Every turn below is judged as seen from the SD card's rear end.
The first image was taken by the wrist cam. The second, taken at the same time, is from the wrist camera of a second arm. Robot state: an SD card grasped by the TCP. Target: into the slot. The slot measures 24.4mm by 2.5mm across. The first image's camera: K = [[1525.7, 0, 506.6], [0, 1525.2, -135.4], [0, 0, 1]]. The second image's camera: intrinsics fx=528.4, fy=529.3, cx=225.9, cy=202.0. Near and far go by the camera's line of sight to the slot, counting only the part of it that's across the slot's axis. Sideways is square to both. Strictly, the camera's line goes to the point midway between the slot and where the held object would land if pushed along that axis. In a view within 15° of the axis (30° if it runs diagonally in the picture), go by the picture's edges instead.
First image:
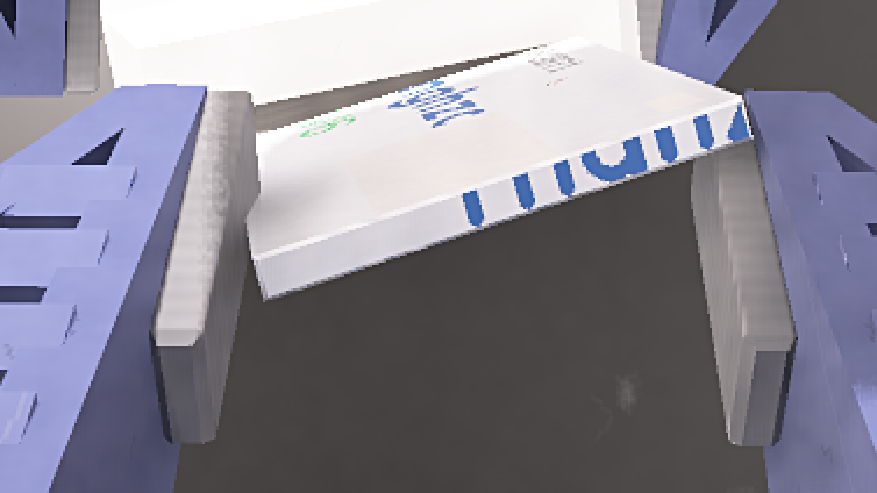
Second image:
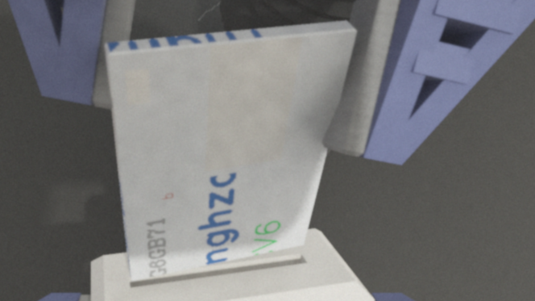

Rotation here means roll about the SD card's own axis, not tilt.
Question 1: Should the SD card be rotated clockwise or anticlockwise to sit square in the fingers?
Clockwise
